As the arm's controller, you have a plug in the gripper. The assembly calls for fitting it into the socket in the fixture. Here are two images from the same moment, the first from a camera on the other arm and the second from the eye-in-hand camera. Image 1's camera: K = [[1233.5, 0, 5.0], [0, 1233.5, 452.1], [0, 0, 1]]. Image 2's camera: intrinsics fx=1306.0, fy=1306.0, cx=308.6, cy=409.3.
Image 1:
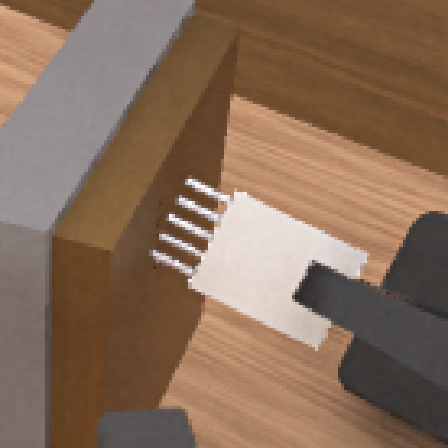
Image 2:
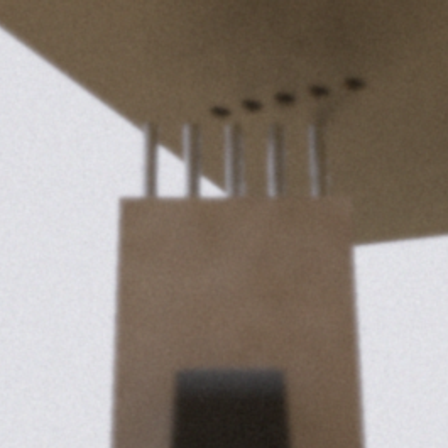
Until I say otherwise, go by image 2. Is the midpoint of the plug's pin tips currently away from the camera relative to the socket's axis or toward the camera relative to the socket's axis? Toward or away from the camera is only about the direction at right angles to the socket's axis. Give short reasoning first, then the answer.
Image 2: tip at (234, 127), socket at (285, 99)
Image 1: tip at (168, 217), socket at (157, 236)
Let g be the gap along the axis, d the offset away from image 2's camera, and s the offset to the right in image 2
s ≈ -3.6 mm
In image 2 it looks 3.2 mm out along the axis: 0.87 g + 0.48 d + 0.01 s = 3.2
In image 1 it looks 1.1 mm out along the axis: 0.98 g - 0.21 d - 0.01 s = 1.1
Solving: g = 1.8 mm, d = 3.4 mm
Answer: Away
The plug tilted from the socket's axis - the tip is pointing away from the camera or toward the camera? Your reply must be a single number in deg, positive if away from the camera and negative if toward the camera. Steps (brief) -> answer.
If it were straight, the plug would be seen about 63° from end-on
It's seen about 51° from end-on
Its back end leans 63 - 51 = 12° toward the camera, so its tip points away from the camera
Answer: +12
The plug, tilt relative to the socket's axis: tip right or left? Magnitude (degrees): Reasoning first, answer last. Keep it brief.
Tip at (234, 127)
20 mm back along its center line: (237, 334)
If it were straight, that would be at (184, 348)
The difference has a component of 48.4 px right
At about 12.77 px/mm, that's 48.4 / 12.77 = 3.8 mm
Its back end leans asin(3.8 / 20) = 11° that way, so its tip points left
Answer: 11° left
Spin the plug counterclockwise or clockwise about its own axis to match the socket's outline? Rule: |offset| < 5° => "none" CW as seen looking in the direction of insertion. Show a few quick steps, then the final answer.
Across its tip, its midline runs from (143, 127) to (325, 128)
Matched to the socket, that would run from (165, 161) to (309, 91)
So it's rolled about 38° clockwise
Answer: Counterclockwise
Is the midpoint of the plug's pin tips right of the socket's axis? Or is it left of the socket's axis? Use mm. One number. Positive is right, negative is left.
-3.6
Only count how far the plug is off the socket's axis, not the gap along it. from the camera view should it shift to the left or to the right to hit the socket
to the right
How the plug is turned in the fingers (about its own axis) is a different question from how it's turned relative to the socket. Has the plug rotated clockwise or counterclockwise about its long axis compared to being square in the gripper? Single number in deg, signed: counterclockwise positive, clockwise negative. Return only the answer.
0
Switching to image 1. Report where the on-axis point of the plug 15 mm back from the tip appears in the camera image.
(244, 254)
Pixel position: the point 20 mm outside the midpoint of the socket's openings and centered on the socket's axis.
(264, 263)
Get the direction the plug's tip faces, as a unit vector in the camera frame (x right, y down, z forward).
[-0.89, -0.45, 0.05]
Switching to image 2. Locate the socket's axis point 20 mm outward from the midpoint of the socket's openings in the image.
(236, 324)
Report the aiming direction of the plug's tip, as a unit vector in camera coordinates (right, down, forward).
[-0.03, -0.90, 0.44]
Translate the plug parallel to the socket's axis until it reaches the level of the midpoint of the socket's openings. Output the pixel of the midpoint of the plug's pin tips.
(238, 108)
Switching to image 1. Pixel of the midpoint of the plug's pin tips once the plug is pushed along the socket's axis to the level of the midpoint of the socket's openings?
(159, 214)
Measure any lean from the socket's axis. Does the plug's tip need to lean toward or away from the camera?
It needs to lean away from the camera.
